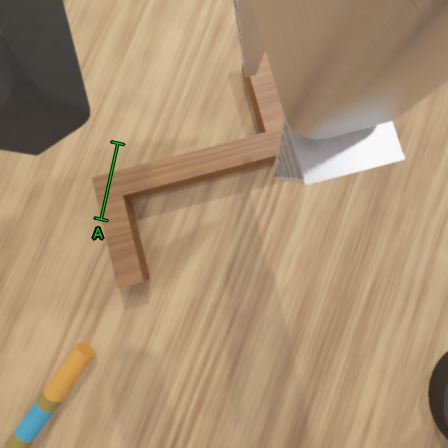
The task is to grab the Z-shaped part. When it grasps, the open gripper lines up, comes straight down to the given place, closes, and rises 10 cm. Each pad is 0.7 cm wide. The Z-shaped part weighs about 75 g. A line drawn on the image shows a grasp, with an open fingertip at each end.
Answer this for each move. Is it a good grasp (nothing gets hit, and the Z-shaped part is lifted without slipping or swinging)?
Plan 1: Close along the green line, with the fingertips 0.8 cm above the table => No
